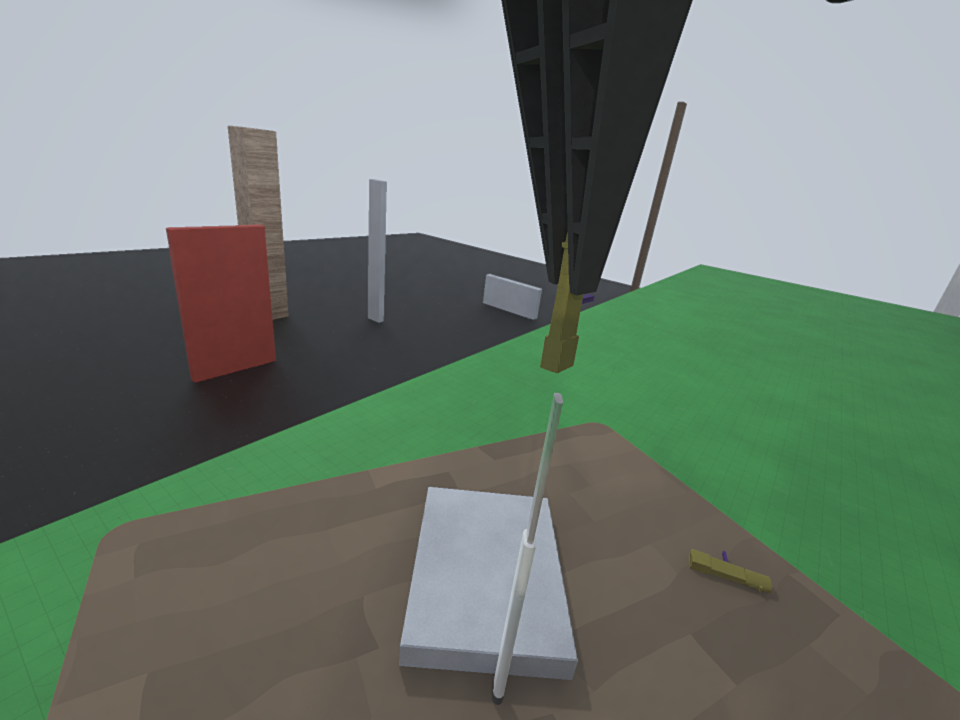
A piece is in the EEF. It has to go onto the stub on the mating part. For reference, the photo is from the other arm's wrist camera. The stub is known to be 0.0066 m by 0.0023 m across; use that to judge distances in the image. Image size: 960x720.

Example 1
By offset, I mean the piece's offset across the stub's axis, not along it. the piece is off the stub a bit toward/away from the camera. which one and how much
away, 8.2 mm

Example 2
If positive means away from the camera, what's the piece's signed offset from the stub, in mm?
+8.2 mm

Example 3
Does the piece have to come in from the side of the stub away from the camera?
Yes

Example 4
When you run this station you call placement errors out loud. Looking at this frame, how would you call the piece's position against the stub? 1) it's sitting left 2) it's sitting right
1

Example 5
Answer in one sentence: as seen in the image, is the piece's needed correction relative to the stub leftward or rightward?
Its needed correction is rightward.

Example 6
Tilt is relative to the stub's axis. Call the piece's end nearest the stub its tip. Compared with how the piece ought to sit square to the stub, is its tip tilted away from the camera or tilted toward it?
Toward it

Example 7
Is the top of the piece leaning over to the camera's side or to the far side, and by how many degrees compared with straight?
To the far side, 3 degrees.

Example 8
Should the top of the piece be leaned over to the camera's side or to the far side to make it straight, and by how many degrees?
To the camera's side, 3 degrees.

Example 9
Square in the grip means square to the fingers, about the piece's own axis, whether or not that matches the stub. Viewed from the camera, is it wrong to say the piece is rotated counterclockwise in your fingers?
No

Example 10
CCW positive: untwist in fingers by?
-27°

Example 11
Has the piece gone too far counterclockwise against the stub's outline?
No

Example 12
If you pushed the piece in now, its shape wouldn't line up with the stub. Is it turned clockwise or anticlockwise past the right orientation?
It's turned clockwise past it.
